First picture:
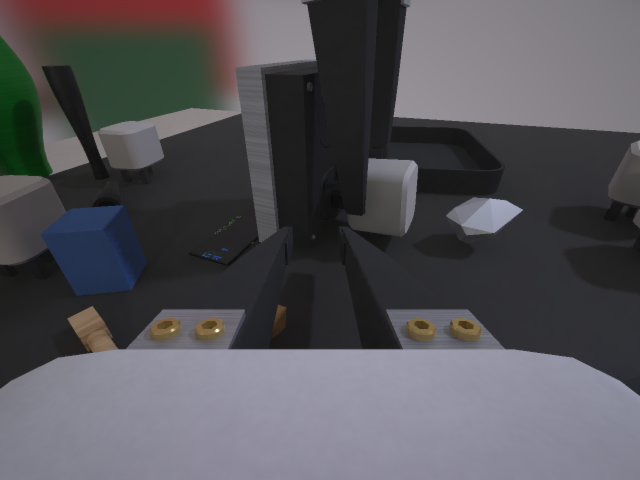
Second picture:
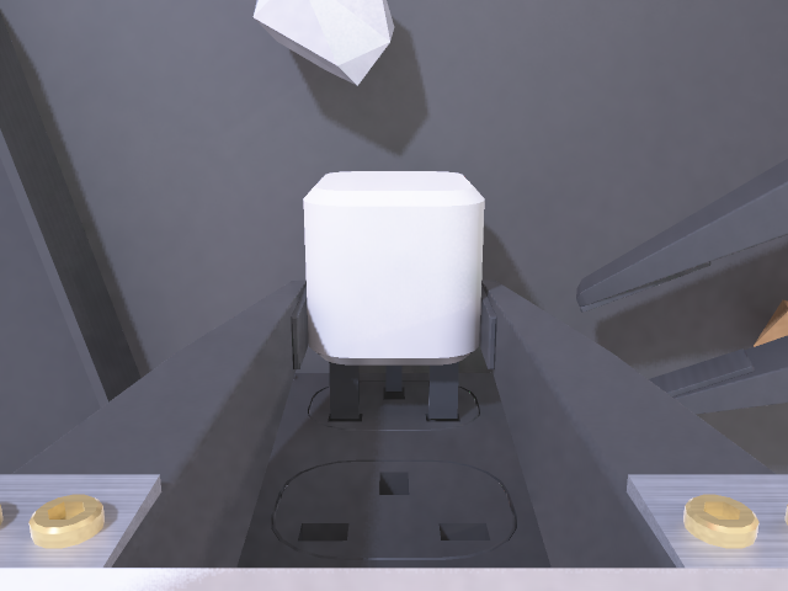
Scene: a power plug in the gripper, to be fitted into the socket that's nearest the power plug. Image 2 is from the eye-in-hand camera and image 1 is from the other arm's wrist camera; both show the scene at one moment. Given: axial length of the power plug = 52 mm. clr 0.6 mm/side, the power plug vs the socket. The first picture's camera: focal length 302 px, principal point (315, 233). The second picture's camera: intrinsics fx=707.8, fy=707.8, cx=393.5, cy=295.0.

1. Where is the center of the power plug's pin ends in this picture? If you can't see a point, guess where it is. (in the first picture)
(333, 191)

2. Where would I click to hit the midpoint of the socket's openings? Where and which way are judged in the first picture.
(332, 191)

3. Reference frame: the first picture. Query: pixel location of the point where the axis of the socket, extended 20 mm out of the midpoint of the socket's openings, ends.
(359, 196)

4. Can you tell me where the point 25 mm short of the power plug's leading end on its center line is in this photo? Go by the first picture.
(368, 194)

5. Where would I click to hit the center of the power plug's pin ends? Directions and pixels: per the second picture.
(394, 399)

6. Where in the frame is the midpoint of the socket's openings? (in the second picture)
(394, 403)

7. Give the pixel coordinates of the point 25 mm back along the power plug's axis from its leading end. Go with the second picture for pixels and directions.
(394, 298)

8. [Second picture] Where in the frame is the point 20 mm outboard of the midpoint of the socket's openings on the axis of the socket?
(393, 321)

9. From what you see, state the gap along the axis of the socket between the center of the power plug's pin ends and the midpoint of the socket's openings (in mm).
1.1 mm

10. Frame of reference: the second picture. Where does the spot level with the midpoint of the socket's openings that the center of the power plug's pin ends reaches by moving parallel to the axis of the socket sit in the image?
(394, 403)

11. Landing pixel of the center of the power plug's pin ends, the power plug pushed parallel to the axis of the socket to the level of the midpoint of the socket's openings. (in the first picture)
(332, 191)

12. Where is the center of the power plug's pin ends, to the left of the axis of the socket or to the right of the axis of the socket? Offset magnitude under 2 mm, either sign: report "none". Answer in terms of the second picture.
none

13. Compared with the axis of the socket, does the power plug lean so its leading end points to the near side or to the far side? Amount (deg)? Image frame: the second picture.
Far side, 5 deg

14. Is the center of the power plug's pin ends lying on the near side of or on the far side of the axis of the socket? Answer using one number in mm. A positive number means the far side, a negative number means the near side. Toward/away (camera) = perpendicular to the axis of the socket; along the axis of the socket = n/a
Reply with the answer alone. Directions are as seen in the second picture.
-0.2

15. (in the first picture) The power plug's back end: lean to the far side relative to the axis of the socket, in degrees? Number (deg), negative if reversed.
-2

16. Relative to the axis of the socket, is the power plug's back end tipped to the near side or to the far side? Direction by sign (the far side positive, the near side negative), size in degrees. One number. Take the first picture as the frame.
-2
